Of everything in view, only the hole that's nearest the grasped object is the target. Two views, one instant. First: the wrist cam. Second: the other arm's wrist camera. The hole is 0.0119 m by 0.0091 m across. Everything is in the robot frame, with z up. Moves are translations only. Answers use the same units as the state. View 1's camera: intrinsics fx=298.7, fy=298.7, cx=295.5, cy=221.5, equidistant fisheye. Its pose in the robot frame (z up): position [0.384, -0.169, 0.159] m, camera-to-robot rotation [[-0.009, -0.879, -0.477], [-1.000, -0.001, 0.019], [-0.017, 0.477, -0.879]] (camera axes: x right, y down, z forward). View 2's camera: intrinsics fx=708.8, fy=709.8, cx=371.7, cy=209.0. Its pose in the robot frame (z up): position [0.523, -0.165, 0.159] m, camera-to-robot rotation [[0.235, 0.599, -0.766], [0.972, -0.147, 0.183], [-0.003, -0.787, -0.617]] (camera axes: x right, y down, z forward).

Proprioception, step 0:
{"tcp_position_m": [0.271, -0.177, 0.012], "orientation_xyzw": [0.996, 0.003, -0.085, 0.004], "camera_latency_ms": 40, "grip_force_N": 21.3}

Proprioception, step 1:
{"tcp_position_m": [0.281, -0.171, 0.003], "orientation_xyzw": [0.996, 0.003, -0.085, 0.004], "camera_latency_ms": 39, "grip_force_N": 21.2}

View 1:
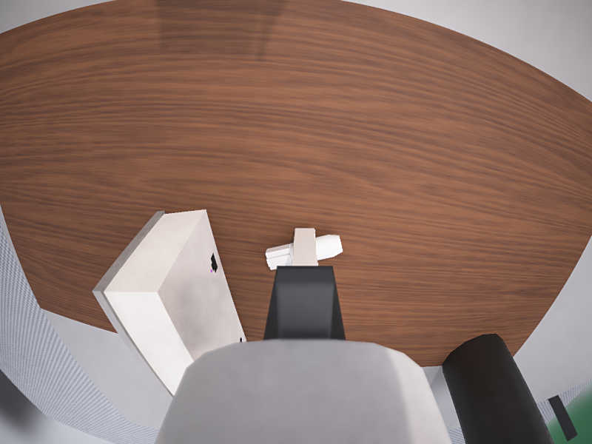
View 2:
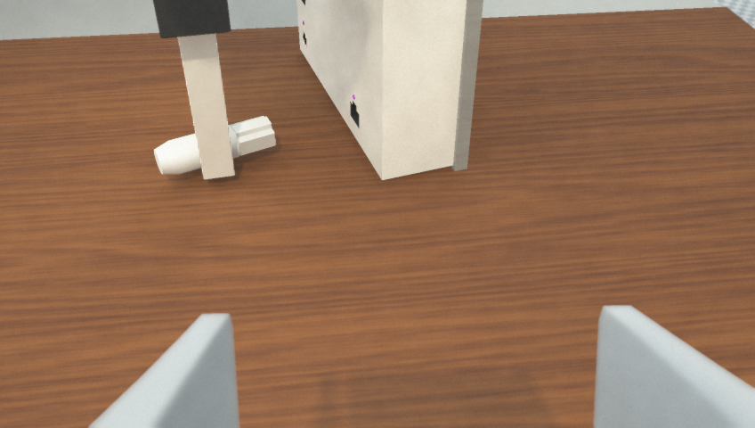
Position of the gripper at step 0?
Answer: [0.271, -0.177, 0.012]
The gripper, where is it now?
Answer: [0.281, -0.171, 0.003]
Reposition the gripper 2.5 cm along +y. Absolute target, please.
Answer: [0.281, -0.146, 0.003]
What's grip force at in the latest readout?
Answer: 21.2 N
